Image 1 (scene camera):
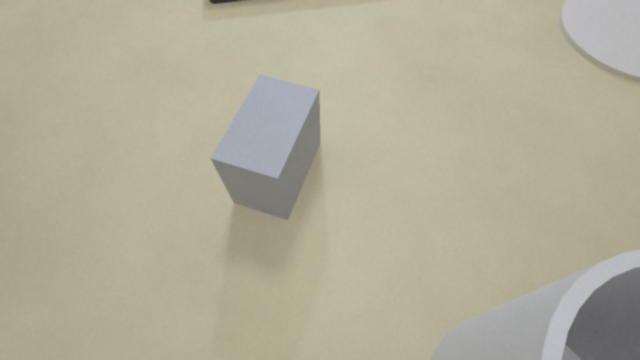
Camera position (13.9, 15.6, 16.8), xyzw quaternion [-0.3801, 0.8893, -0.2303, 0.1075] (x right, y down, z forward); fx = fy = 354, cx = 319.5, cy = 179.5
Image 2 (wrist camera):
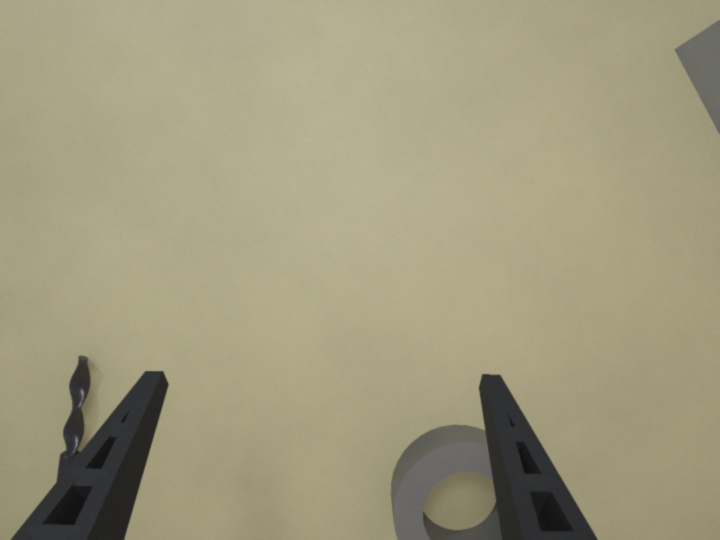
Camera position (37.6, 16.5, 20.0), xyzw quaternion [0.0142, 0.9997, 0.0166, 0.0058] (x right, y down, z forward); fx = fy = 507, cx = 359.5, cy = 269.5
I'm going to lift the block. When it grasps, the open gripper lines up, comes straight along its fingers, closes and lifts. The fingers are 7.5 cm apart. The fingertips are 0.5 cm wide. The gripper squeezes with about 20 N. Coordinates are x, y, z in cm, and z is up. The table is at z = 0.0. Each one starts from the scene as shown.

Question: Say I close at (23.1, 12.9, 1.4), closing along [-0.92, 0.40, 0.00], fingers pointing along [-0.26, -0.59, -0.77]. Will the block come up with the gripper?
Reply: No.

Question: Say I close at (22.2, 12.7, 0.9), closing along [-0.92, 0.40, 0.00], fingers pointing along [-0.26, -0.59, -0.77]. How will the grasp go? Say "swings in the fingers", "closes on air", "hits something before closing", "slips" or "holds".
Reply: slips

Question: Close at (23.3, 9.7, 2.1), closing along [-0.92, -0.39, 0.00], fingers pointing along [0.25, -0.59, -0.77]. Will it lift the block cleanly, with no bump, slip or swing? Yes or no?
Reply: Yes

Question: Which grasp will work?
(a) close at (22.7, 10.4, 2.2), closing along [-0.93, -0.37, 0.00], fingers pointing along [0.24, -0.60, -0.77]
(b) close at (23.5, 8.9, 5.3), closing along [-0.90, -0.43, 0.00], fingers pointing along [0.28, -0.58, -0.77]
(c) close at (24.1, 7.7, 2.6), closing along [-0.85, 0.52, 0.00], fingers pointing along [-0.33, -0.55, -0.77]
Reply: (a)

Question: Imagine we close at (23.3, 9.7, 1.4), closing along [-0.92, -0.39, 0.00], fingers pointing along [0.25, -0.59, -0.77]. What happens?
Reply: It's held firmly, and lifts cleanly.

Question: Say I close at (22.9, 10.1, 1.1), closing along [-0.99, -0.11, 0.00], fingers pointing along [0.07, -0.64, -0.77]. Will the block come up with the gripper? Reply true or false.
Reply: true

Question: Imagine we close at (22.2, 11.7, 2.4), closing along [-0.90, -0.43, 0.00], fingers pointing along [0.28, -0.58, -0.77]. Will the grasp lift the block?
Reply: Yes

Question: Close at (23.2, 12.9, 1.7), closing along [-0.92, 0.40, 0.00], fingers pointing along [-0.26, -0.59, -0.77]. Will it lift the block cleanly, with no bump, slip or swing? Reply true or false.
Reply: false

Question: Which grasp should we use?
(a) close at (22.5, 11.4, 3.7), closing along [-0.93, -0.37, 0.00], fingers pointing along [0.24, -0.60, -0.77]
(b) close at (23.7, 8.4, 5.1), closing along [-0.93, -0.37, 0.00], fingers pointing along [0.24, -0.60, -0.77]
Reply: (a)
